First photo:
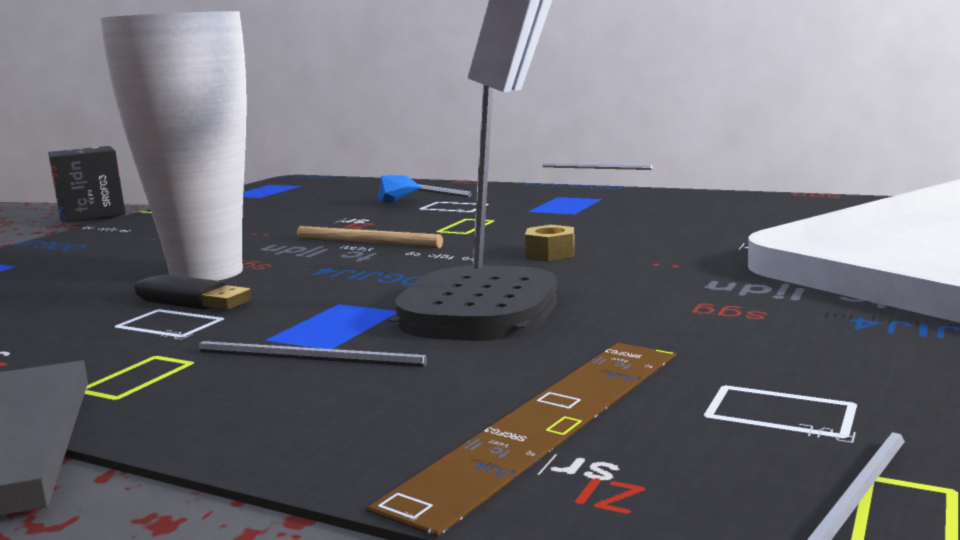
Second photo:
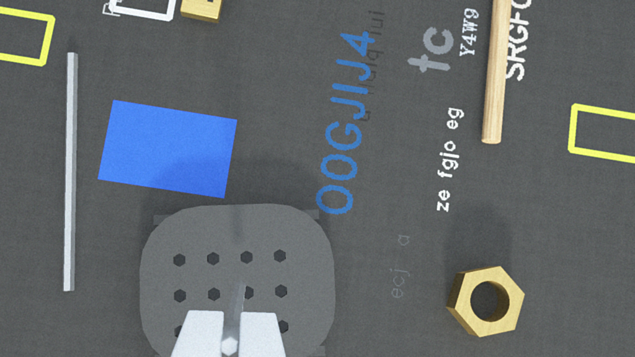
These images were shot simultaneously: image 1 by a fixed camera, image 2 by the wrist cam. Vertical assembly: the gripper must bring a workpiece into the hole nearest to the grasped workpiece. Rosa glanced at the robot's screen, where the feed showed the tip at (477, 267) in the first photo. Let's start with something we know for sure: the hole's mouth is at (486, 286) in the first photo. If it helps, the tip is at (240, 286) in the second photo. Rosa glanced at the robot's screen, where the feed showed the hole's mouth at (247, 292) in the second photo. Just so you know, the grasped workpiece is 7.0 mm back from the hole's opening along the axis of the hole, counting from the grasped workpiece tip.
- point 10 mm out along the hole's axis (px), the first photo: (484, 257)
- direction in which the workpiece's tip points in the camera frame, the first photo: [-0.06, 0.95, 0.29]
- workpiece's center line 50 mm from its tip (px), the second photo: (233, 320)
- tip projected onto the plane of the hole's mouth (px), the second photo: (240, 285)
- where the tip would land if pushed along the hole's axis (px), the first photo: (478, 287)

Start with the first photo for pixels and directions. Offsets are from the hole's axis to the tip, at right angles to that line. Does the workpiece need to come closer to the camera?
No.

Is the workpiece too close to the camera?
Yes.

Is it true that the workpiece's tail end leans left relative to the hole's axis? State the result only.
no

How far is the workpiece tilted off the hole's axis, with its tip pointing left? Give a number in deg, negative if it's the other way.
6

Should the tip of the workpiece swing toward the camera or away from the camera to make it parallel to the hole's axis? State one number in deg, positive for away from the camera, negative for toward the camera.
-2

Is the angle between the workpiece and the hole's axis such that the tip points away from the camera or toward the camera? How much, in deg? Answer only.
away, 2°
